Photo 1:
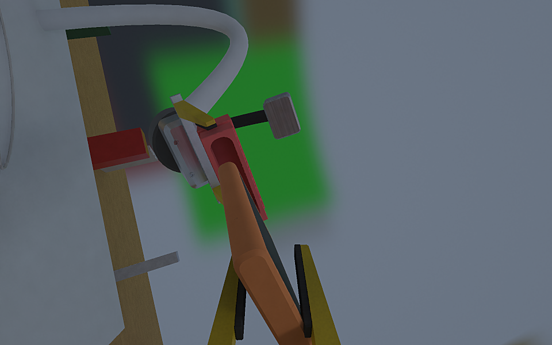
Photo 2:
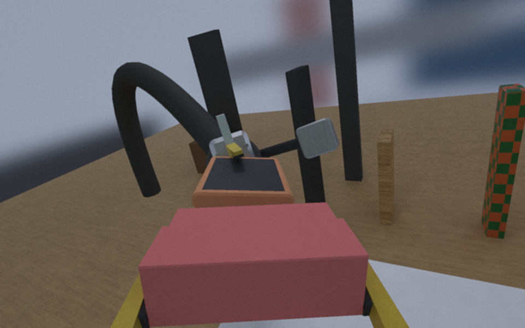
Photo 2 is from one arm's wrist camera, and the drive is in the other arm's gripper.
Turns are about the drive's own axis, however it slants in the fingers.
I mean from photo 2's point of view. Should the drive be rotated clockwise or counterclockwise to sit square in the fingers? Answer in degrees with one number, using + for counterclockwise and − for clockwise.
20.9

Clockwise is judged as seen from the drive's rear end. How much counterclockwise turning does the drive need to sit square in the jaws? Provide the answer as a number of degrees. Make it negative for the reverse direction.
-20.9

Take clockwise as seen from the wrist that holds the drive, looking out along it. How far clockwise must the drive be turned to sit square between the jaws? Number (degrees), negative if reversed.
20.9

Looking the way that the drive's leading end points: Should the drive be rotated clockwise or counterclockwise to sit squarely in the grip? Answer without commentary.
Clockwise
